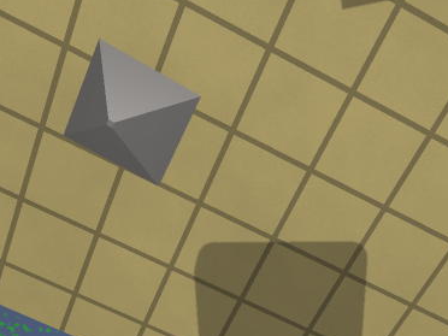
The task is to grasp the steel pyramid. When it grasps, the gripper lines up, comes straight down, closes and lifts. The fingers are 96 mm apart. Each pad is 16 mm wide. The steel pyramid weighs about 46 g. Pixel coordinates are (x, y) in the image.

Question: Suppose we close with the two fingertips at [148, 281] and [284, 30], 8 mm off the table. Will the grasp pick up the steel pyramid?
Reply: No
